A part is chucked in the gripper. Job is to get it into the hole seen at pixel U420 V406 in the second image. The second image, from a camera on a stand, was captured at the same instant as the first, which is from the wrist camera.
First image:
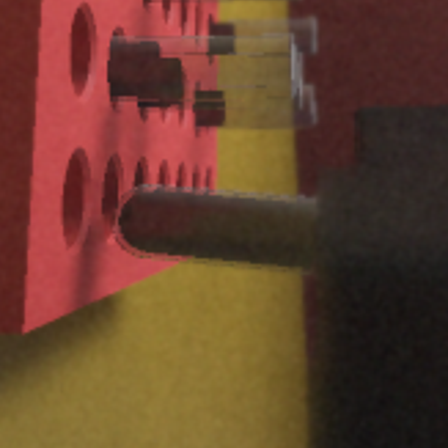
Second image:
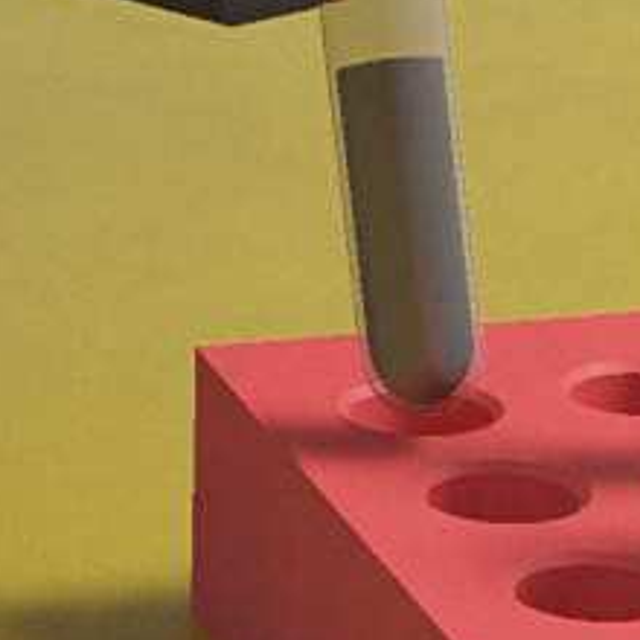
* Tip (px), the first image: [115, 217]
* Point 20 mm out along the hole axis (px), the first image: [250, 197]
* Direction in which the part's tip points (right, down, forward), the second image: [0.12, 0.98, 0.18]
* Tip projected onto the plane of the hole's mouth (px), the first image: [94, 218]
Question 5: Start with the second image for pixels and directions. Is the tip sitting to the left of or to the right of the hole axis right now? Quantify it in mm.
0.6 mm right
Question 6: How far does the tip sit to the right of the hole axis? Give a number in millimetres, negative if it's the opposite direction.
+0.6
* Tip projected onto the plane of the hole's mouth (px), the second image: [427, 447]
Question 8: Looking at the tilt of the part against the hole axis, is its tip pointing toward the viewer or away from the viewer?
Toward
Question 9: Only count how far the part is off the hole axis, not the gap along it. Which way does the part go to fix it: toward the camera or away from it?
Away from the camera, 8.2 mm.
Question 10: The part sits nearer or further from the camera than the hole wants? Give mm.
Nearer, 8.2 mm.
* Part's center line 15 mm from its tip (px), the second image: [405, 204]
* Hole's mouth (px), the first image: [77, 200]
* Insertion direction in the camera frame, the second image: [-0.01, 0.95, 0.32]
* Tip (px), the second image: [428, 413]
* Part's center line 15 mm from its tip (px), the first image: [231, 228]
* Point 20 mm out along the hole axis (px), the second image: [431, 141]
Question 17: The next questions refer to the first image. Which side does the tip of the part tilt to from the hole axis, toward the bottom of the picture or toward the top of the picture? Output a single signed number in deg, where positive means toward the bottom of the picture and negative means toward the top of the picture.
-6
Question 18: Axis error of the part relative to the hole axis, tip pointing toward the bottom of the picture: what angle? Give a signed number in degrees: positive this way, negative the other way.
-6
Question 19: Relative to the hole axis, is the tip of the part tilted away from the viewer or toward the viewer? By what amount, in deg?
10 deg away
